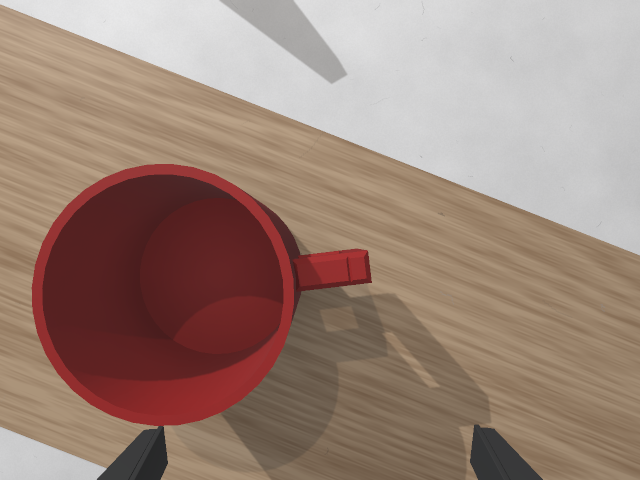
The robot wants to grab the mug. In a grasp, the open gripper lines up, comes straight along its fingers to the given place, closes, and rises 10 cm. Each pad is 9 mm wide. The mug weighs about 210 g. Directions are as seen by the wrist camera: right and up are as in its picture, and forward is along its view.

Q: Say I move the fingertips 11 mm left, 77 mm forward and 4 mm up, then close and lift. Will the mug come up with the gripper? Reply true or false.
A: true
